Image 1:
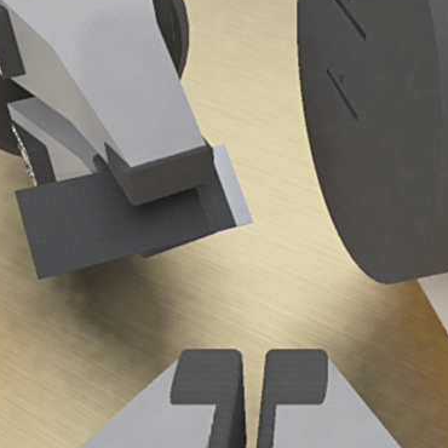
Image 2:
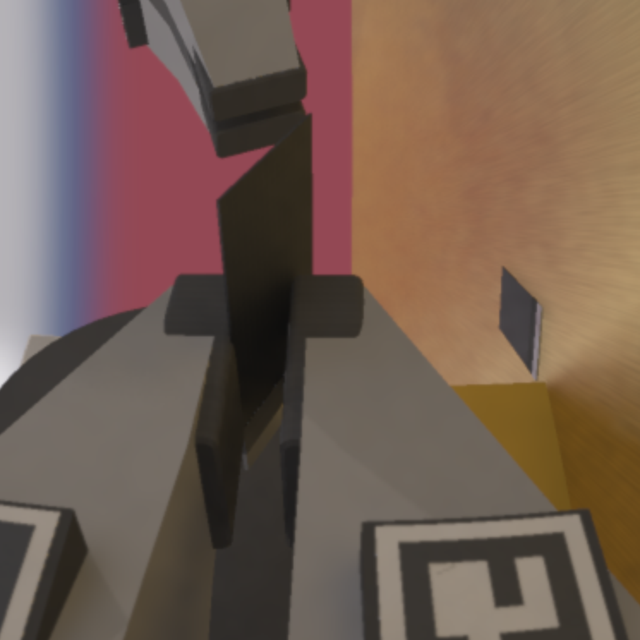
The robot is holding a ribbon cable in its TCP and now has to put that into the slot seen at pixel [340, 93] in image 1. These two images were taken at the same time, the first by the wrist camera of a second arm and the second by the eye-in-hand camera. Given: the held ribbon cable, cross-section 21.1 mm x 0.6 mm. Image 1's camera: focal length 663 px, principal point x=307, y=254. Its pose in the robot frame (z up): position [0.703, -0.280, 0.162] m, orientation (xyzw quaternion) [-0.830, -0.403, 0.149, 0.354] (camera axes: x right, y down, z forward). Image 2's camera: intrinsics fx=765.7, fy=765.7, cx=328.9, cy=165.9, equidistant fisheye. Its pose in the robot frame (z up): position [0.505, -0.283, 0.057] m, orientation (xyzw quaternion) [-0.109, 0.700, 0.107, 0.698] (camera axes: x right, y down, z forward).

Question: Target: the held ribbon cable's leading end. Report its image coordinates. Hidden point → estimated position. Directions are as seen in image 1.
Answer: x=238, y=182
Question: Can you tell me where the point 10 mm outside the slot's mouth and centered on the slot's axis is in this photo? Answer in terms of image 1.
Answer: x=298, y=98
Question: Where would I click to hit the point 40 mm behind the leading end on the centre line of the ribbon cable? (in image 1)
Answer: x=64, y=225
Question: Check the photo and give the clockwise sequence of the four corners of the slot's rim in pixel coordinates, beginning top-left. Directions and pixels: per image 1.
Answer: x=325, y=66, x=356, y=116, x=356, y=122, x=325, y=72
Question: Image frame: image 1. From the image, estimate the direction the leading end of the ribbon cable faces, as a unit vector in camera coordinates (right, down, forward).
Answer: [0.91, -0.27, 0.31]
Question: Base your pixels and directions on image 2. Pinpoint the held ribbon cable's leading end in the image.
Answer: x=281, y=420
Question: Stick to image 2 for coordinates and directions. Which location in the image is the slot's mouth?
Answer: x=189, y=512
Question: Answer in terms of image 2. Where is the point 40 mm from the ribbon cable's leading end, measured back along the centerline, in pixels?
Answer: x=270, y=209
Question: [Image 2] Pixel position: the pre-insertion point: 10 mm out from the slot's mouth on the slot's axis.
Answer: x=180, y=488
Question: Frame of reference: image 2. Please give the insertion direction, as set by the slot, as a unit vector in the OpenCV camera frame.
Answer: [0.00, 0.77, 0.64]
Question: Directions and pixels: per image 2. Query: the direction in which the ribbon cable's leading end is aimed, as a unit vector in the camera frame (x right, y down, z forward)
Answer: [-0.01, 0.84, 0.54]
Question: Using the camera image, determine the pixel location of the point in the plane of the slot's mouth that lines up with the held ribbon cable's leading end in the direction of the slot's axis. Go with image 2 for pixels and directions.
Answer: x=287, y=492
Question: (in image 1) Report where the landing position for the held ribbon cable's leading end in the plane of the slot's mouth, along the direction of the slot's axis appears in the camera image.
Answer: x=341, y=166
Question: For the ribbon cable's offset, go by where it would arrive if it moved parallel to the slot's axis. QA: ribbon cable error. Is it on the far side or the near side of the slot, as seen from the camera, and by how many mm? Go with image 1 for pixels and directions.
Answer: Far side, 6 mm
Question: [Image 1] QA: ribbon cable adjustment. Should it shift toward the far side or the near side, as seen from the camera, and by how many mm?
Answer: Near side, 6 mm
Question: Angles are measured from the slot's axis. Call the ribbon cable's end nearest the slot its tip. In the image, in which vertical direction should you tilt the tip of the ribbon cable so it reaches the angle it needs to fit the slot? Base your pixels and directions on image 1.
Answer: Down
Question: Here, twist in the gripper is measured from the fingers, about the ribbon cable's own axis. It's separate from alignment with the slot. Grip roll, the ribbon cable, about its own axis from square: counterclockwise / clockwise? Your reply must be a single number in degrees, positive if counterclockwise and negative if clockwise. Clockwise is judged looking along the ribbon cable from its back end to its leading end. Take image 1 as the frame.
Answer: -26
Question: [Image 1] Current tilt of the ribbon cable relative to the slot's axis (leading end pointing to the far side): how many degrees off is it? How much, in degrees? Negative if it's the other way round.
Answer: 5
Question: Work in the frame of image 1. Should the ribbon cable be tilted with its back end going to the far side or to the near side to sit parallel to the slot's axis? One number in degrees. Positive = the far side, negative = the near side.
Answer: 5
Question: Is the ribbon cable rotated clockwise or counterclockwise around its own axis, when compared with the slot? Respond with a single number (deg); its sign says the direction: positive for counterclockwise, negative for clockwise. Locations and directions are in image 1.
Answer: -26
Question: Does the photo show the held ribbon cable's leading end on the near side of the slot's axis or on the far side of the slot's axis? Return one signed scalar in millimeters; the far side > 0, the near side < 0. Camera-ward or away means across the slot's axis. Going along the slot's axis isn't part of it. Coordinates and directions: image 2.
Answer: 0
